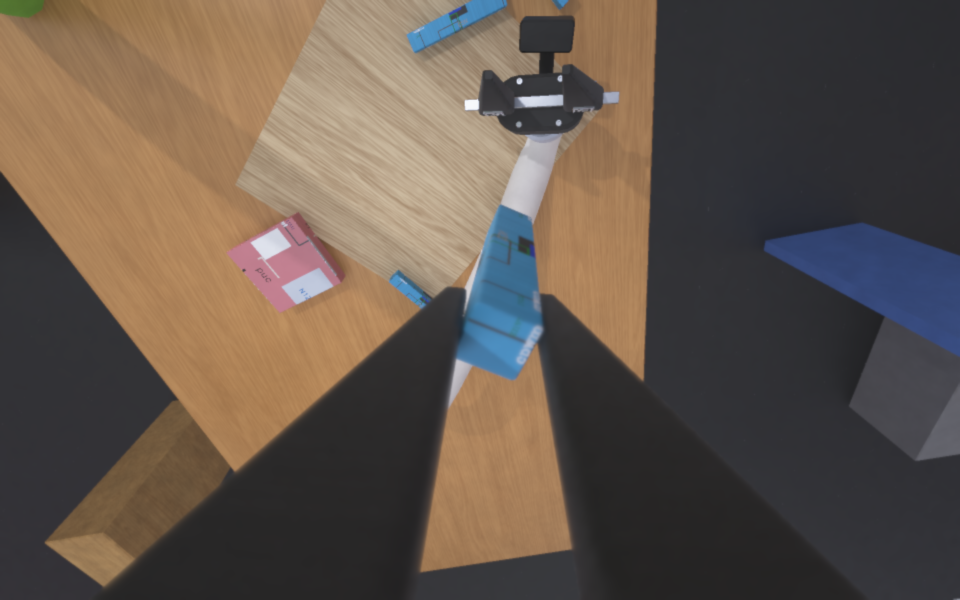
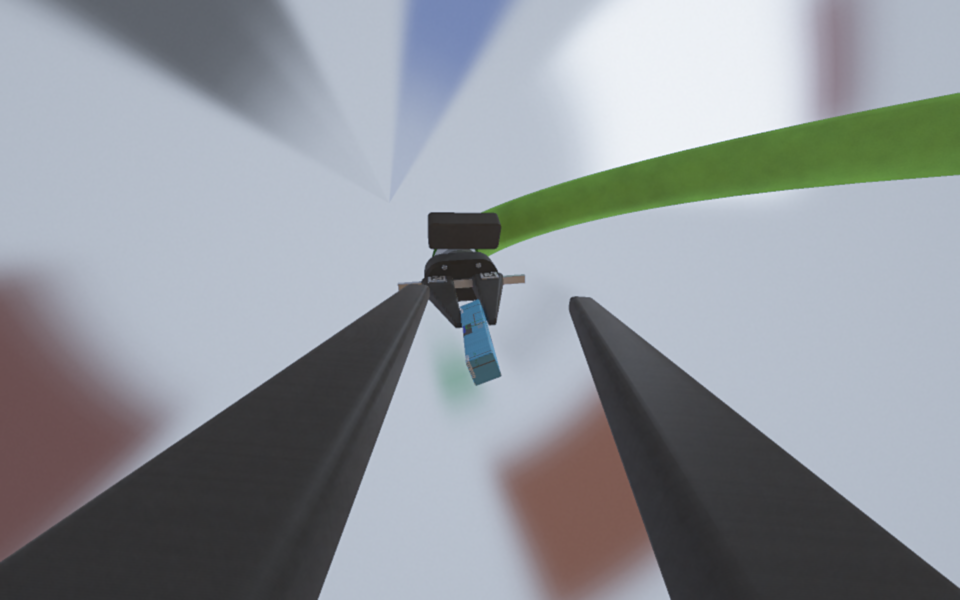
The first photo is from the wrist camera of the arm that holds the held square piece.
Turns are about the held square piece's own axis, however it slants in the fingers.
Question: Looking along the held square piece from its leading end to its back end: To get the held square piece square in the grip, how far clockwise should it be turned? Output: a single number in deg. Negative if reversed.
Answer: 18
